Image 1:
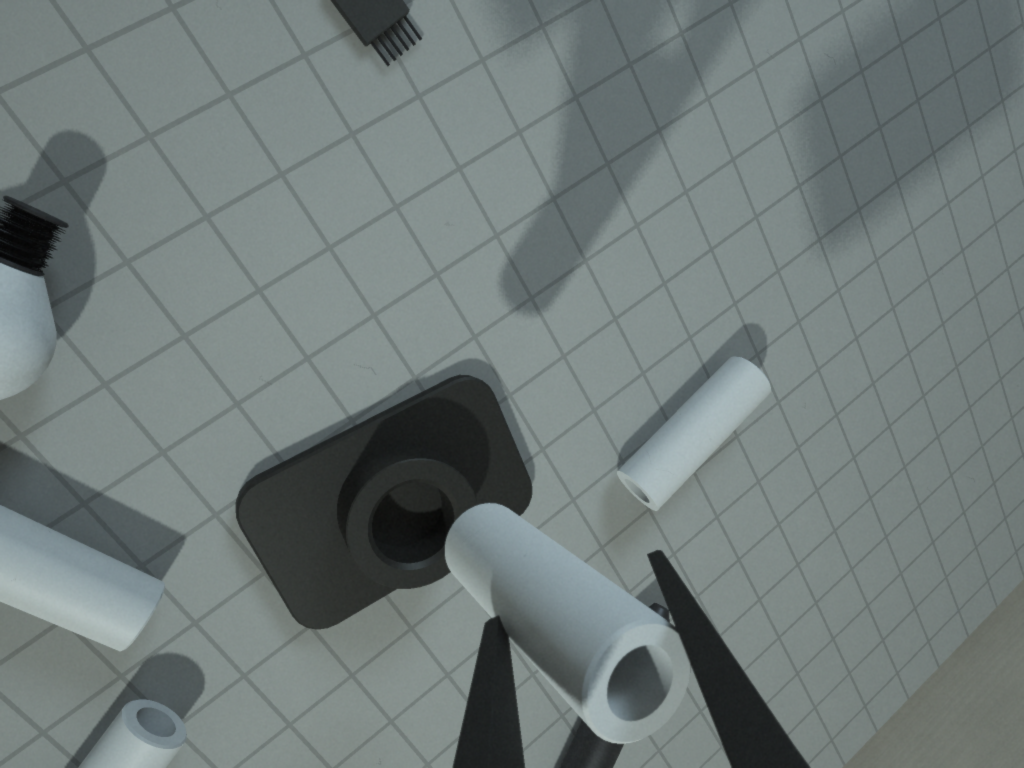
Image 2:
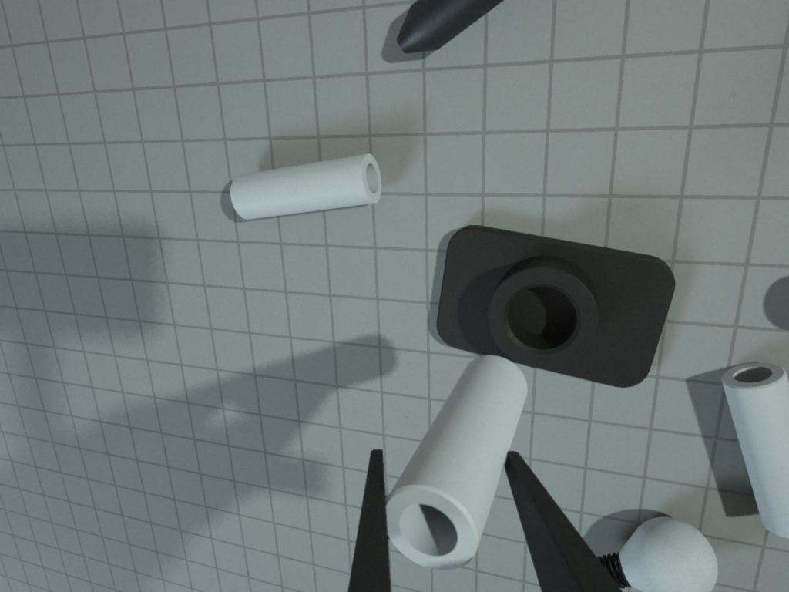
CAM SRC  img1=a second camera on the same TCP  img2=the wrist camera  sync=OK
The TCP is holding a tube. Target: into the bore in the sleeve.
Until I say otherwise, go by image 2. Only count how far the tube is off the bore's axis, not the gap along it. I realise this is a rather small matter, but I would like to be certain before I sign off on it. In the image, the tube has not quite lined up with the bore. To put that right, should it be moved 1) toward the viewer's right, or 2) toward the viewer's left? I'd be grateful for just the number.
1

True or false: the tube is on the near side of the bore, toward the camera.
False

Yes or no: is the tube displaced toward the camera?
No

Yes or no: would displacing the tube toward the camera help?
Yes

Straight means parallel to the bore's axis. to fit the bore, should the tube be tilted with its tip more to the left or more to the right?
left

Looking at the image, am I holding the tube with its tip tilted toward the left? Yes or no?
No

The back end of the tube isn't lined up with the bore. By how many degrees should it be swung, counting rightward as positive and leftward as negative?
+2°
